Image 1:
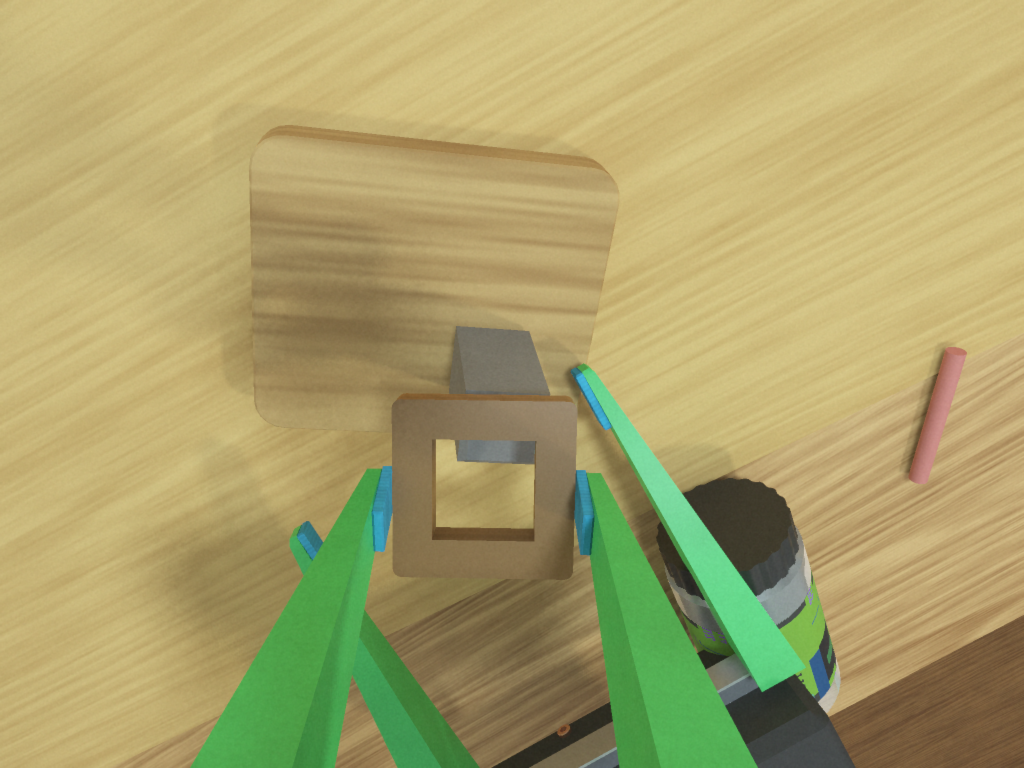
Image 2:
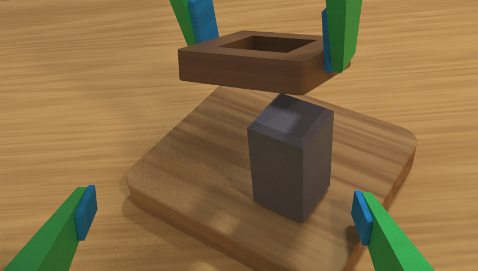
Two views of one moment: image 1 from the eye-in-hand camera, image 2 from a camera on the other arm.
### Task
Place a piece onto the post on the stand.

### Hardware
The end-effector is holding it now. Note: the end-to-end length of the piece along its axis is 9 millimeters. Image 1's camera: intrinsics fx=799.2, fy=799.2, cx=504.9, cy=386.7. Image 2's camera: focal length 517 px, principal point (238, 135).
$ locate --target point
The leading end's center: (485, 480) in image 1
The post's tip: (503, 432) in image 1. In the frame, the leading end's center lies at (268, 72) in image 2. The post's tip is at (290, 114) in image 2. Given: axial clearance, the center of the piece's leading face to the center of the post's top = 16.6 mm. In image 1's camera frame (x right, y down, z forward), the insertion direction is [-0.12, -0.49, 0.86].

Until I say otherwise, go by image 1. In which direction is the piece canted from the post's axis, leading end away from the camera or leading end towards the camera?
Away
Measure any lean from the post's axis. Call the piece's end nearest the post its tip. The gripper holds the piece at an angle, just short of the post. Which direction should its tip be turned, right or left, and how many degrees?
Left, 4 degrees
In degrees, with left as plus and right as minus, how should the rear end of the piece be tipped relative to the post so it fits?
-4°
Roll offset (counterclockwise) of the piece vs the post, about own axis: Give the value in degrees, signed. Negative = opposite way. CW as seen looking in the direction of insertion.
6
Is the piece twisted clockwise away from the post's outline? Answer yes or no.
No
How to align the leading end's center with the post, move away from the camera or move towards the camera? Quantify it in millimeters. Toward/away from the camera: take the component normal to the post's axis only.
1.1 mm towards
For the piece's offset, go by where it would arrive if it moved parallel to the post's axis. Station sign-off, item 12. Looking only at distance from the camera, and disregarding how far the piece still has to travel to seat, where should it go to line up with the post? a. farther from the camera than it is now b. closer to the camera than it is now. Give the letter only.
b
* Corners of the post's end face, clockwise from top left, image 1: (473, 401), (542, 405), (532, 462), (466, 459)
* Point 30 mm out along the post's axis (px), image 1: (520, 507)
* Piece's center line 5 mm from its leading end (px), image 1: (484, 486)
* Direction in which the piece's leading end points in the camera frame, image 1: [0.01, -0.14, 0.99]
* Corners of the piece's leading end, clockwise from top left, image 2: (176, 80), (243, 55), (352, 65), (302, 96)
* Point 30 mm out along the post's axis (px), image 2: (289, 35)
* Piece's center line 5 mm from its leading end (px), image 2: (268, 56)
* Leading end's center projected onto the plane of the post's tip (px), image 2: (270, 113)
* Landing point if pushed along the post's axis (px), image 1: (478, 441)
